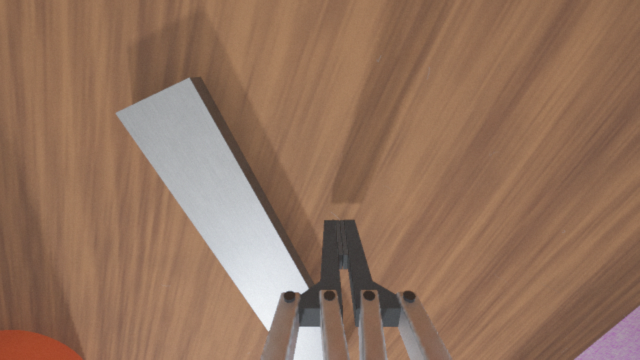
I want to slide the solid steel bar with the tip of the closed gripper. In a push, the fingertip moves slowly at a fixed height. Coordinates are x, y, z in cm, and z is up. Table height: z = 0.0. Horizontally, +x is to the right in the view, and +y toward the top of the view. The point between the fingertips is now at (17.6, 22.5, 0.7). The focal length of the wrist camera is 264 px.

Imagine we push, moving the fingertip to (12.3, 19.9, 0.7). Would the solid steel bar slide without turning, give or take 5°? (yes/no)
yes
